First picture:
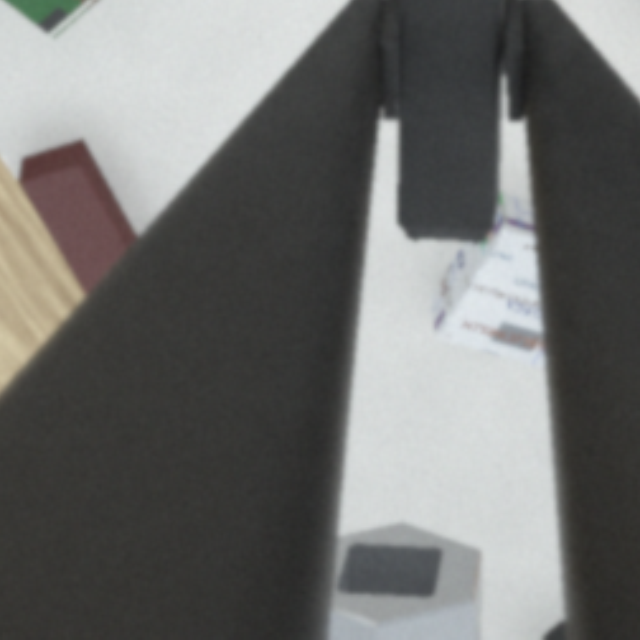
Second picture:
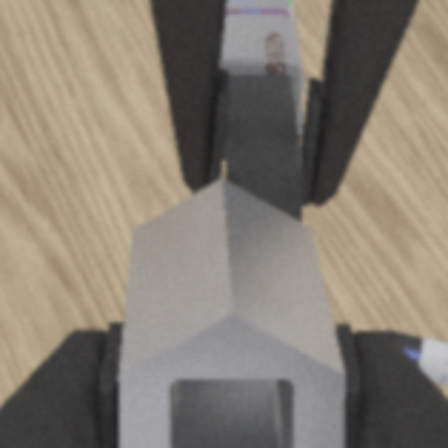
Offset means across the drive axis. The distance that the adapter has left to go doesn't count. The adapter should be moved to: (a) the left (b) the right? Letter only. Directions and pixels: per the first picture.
b
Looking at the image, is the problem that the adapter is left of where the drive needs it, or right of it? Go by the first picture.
It's left of it.
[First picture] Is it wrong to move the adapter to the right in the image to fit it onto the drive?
No
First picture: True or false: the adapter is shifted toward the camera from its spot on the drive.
True
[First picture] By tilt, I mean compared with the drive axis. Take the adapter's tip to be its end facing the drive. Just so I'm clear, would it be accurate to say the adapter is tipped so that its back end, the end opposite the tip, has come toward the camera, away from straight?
Yes
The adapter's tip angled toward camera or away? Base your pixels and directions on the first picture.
away
